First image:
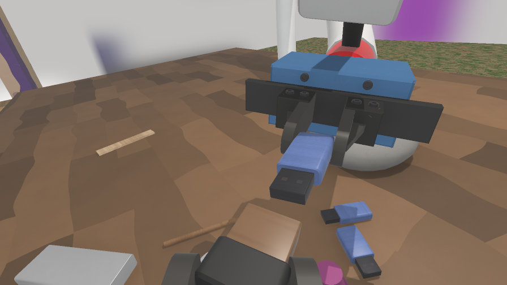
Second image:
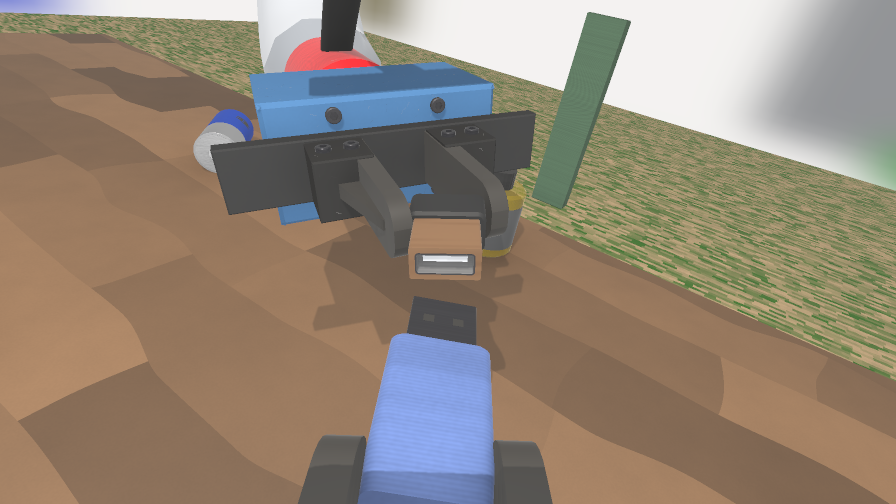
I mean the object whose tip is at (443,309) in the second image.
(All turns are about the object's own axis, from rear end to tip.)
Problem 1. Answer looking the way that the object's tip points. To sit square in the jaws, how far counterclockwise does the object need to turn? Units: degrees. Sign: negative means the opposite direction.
8

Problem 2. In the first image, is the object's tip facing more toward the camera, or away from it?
Toward
